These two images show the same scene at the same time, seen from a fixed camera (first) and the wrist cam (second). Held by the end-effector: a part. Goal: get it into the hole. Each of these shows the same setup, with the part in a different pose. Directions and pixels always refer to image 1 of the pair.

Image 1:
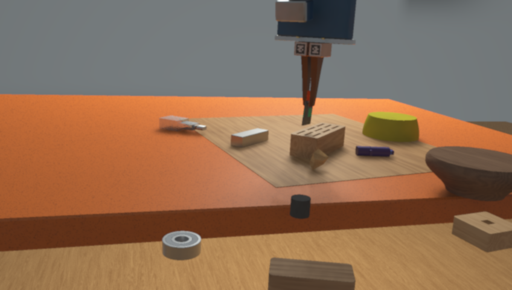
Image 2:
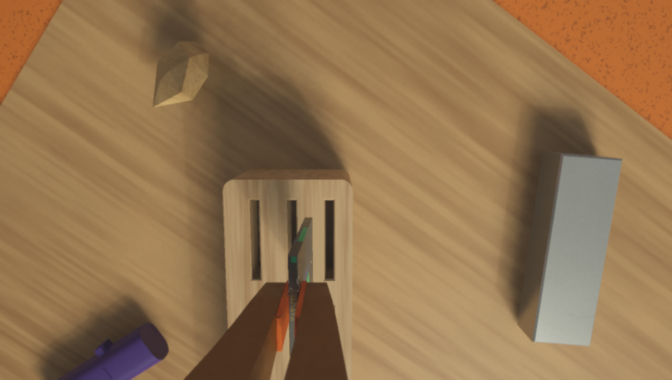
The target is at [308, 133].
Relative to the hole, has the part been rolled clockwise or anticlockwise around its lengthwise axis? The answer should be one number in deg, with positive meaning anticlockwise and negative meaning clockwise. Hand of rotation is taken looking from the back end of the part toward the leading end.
0
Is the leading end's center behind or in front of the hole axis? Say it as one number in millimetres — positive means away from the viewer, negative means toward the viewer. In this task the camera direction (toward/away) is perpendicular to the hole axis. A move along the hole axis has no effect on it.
5
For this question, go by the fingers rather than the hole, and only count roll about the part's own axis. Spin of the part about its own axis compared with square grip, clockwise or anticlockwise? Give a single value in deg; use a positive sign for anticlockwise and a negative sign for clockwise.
0
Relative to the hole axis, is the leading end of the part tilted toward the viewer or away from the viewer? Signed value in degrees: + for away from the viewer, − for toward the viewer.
-2

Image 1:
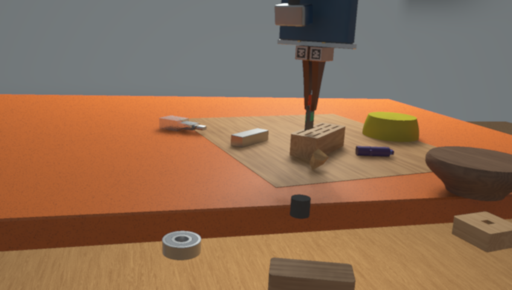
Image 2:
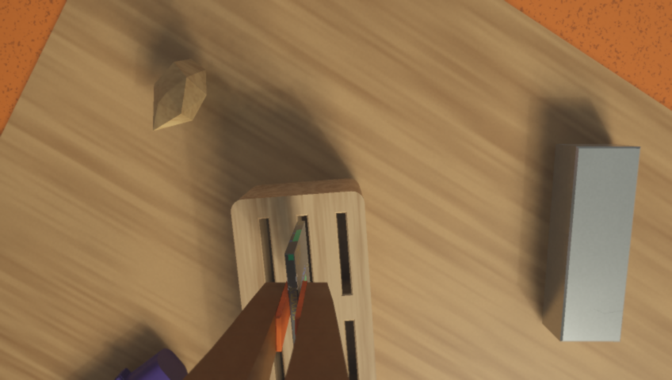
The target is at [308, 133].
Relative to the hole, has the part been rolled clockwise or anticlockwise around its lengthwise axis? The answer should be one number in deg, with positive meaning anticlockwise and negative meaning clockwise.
0
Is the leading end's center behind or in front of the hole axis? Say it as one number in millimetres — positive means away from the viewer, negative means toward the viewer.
0
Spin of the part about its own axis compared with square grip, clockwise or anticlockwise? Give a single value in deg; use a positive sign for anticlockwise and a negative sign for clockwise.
4
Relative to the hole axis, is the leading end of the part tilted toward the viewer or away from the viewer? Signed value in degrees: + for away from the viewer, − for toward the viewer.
0

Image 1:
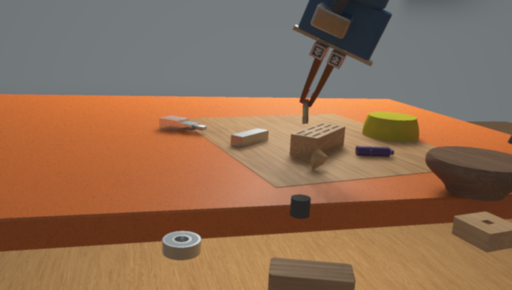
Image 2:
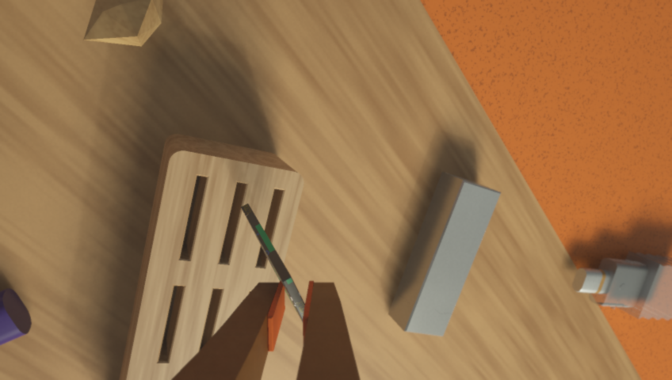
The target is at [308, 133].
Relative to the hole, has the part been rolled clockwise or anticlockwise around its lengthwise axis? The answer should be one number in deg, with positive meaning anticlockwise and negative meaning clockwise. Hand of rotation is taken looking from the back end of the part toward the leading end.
38
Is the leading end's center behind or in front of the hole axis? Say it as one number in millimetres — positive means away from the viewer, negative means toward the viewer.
1
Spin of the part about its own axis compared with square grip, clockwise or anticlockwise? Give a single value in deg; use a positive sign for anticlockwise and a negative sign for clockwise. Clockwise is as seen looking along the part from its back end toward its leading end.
17
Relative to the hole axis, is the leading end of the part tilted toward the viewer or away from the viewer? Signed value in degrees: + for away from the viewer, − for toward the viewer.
-12

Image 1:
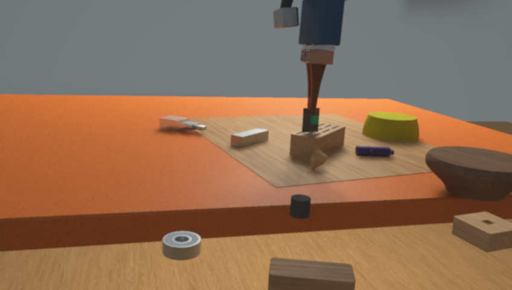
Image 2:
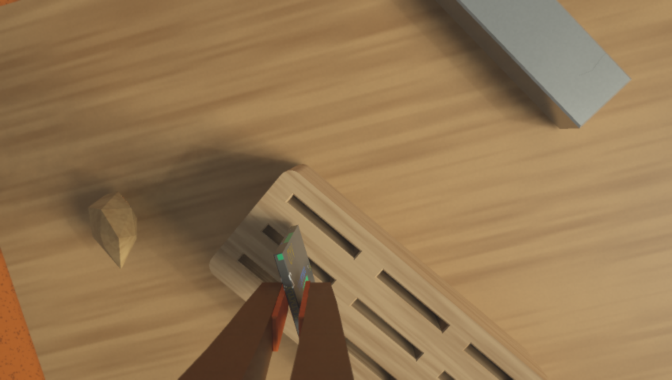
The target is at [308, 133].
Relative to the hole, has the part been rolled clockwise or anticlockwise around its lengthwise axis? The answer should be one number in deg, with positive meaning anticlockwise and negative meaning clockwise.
-34
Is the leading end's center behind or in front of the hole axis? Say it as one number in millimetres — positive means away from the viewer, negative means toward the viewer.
3
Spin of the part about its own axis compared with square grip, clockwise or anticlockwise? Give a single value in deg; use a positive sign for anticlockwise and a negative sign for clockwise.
16
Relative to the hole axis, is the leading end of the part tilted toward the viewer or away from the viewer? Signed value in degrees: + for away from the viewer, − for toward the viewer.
-1
